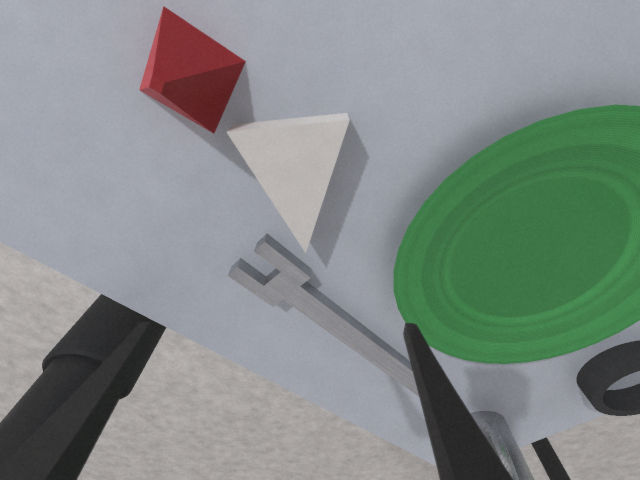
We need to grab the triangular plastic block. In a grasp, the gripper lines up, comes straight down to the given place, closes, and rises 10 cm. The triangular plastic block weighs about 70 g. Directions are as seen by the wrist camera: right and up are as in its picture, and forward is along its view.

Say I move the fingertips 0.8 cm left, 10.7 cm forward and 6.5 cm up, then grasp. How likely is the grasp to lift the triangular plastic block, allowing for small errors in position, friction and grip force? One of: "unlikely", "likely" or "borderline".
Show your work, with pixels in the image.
Open fingertips: [230, 179] and [346, 179]
Their height above the table: 2.9 cm
Way in: clear.
Between the pads: nothing. They close 0.8 cm short of it.
Answer: unlikely

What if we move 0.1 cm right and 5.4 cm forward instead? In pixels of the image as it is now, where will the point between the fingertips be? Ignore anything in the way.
[294, 295]
